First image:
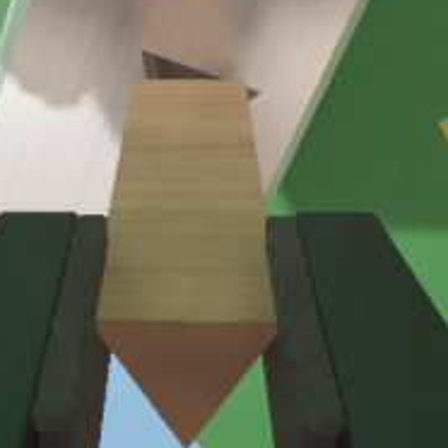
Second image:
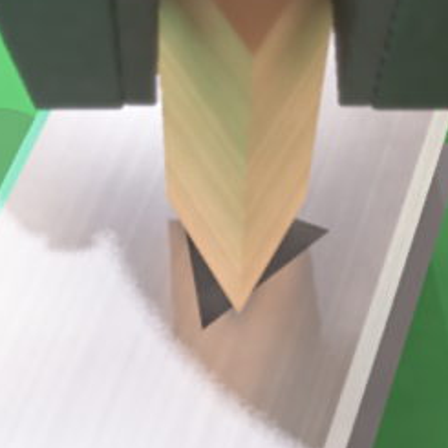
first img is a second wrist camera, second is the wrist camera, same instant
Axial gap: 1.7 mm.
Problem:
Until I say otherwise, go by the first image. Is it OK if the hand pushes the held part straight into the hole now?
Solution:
No. Turn the held part 21° clockwise, as seen from its back end. Then guide it straight in.
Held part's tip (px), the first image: (188, 108)
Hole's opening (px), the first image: (188, 103)
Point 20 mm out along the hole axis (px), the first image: (189, 188)
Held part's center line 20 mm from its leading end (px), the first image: (187, 196)
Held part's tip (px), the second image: (237, 235)
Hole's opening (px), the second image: (236, 244)
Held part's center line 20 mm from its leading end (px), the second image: (242, 128)
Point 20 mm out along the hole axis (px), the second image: (243, 141)
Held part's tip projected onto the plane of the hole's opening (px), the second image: (236, 243)
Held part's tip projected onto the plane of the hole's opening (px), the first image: (188, 102)
